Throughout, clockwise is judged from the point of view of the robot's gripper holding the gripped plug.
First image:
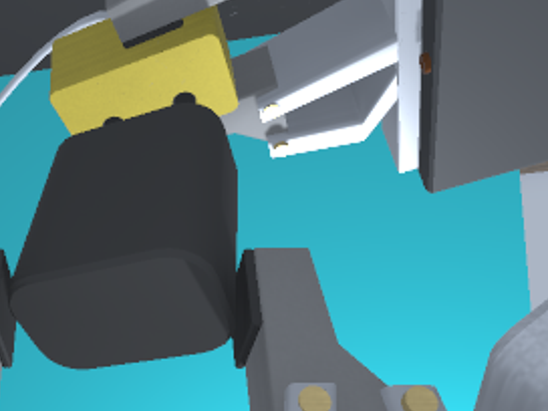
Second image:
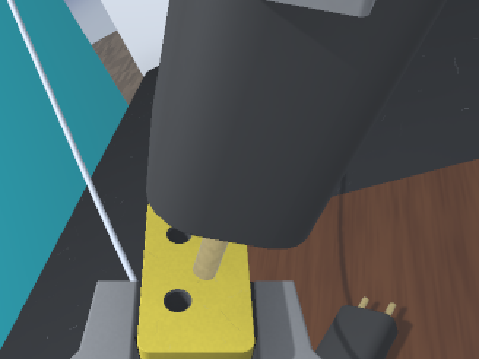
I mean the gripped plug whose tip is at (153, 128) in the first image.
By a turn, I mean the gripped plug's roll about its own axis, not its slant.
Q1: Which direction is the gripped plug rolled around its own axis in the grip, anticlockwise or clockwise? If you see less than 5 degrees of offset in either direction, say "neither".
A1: anticlockwise

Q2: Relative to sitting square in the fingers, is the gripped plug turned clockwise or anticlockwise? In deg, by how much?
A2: anticlockwise, 22 degrees
